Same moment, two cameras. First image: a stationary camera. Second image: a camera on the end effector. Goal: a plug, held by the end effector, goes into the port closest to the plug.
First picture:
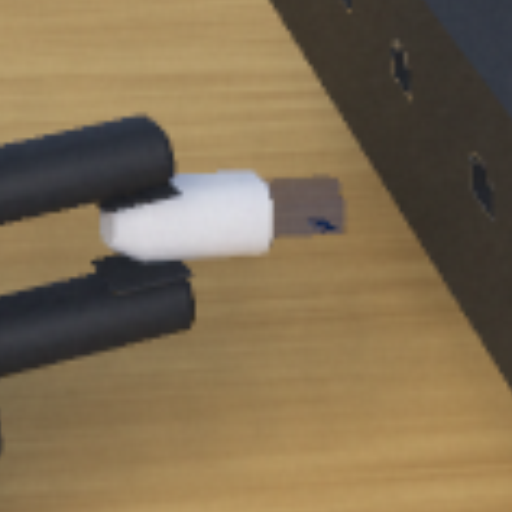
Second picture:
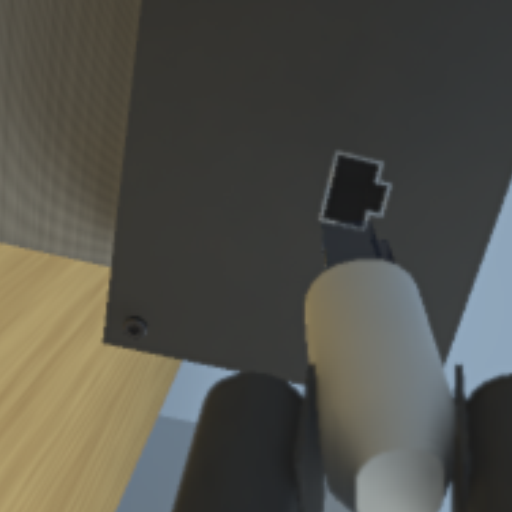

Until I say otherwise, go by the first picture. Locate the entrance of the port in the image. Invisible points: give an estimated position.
[480, 187]
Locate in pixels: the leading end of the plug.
[335, 207]
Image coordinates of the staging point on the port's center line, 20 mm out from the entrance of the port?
[381, 208]
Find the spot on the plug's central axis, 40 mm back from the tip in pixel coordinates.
[127, 220]
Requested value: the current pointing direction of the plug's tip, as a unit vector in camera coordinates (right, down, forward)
[0.92, 0.00, 0.38]
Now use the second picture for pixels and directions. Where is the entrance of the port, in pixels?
[350, 191]
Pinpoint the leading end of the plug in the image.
[347, 257]
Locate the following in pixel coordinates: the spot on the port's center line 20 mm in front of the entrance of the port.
[344, 250]
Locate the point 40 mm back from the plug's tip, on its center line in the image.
[394, 464]
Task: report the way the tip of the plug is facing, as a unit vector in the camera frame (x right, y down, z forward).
[-0.16, -0.56, 0.81]
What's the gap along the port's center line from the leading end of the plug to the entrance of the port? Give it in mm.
28 mm
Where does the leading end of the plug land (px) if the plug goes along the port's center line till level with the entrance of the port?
[356, 173]
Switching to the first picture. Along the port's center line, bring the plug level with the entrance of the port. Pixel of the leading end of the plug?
[474, 177]
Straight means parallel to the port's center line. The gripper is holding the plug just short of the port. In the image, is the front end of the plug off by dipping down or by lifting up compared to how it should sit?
down
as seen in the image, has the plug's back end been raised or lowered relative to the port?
it's been raised.
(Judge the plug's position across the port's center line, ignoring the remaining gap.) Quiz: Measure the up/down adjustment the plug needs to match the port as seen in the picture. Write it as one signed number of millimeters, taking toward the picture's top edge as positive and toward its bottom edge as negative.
-2 mm
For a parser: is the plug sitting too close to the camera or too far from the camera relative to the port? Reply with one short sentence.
It is too far from the camera.
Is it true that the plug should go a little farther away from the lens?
No
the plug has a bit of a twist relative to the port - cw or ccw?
ccw
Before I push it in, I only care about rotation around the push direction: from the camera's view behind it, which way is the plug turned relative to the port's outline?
Counterclockwise
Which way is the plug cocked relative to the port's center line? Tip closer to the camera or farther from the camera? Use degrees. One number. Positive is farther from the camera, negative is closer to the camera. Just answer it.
5.7
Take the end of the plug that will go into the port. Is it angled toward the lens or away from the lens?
Away from the lens
